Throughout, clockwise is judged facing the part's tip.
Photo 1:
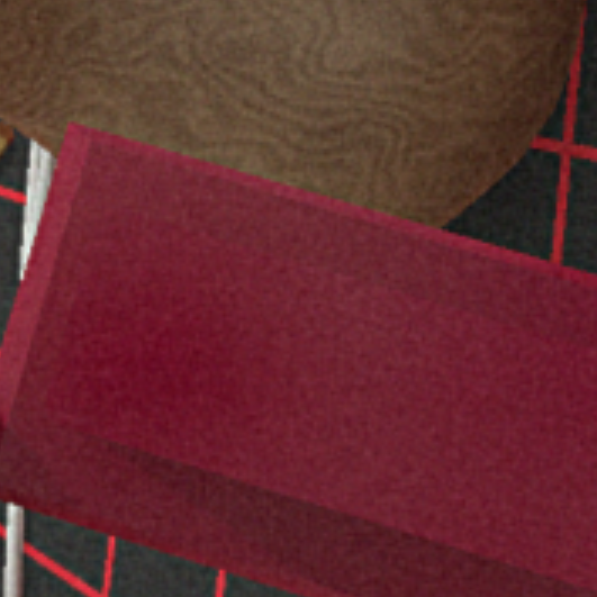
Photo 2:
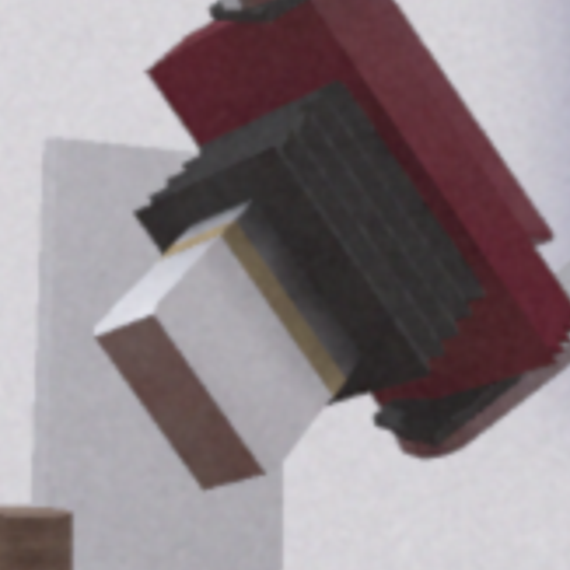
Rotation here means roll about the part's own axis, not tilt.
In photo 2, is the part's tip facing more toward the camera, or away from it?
Toward
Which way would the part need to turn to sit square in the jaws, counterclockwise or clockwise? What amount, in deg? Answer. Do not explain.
Clockwise, 16°
